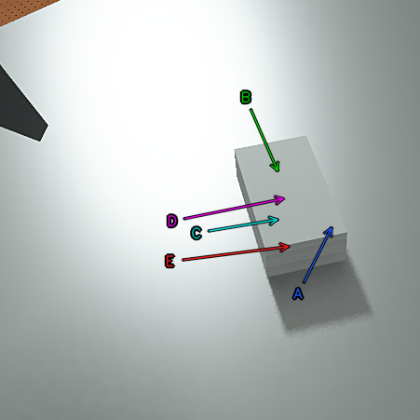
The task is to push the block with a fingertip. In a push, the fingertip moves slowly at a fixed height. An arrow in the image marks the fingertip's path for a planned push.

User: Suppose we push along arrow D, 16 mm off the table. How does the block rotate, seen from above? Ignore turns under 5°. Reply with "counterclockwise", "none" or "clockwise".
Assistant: none
